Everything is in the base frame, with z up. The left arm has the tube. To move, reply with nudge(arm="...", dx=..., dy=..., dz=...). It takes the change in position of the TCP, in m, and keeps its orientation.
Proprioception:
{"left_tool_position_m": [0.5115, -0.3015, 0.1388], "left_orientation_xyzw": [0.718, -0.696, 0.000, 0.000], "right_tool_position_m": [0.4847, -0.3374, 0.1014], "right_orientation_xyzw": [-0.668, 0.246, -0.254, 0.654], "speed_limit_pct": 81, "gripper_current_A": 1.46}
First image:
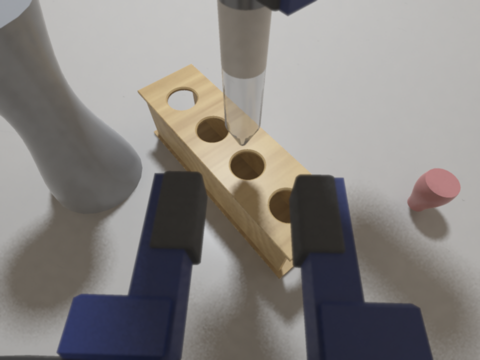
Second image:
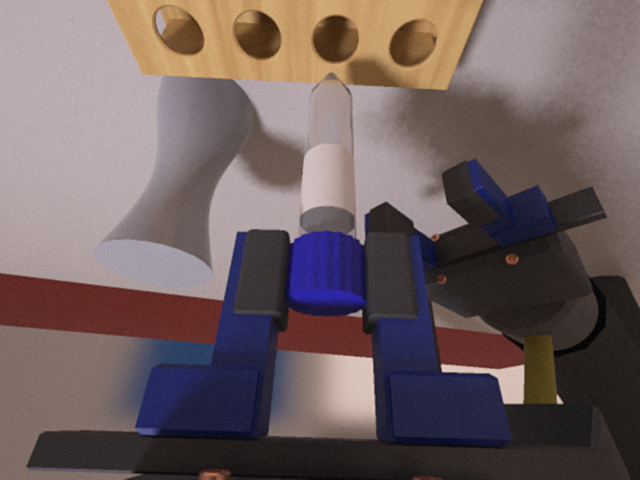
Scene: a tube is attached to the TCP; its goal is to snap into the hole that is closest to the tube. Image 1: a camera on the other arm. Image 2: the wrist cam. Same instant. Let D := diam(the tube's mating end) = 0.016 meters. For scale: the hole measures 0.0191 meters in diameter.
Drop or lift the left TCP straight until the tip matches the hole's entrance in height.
nudge(arm="left", dx=0.0000, dy=0.0000, dz=-0.0202)
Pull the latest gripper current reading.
1.46 A
